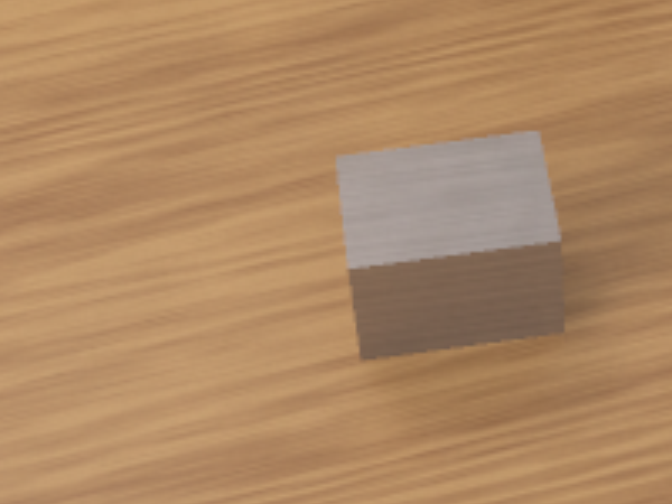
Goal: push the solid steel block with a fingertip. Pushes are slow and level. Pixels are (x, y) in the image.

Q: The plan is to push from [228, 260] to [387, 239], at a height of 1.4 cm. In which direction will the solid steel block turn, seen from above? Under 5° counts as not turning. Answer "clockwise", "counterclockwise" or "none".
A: none
